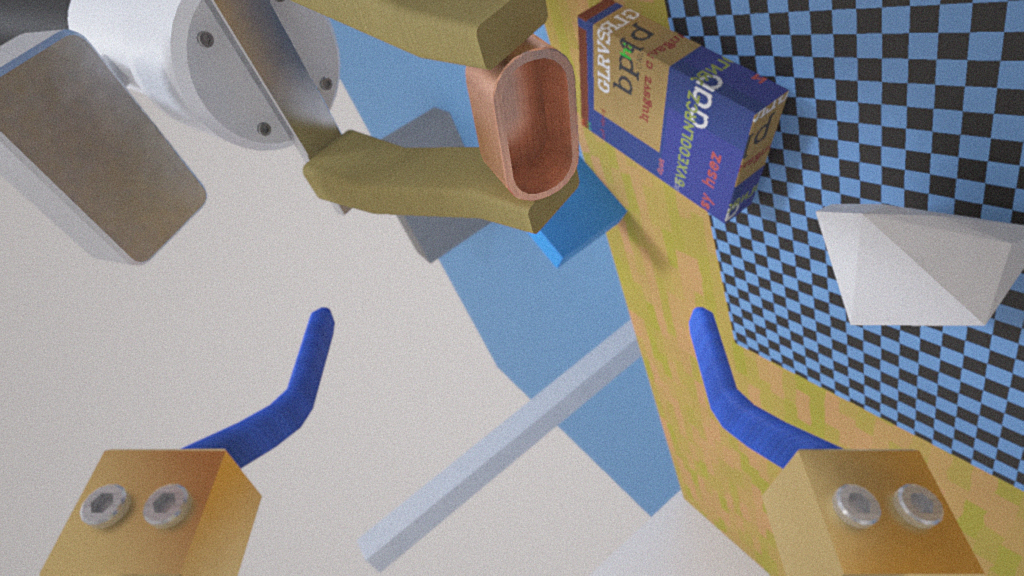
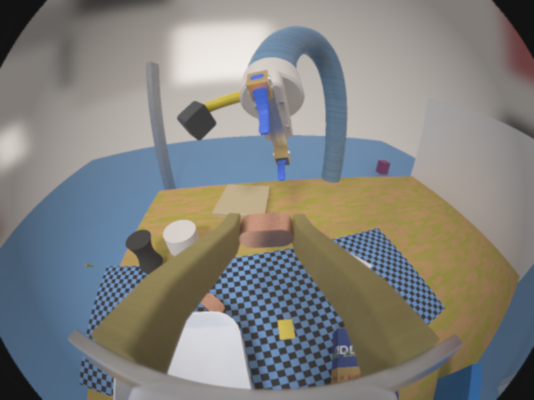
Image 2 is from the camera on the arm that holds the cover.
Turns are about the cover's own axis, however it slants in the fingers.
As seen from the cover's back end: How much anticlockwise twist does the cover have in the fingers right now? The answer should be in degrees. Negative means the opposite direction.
7

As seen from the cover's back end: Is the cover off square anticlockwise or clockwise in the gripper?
Anticlockwise

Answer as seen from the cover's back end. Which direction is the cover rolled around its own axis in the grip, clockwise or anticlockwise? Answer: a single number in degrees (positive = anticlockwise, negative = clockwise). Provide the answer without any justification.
7

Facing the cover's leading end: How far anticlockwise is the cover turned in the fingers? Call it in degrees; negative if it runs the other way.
-7
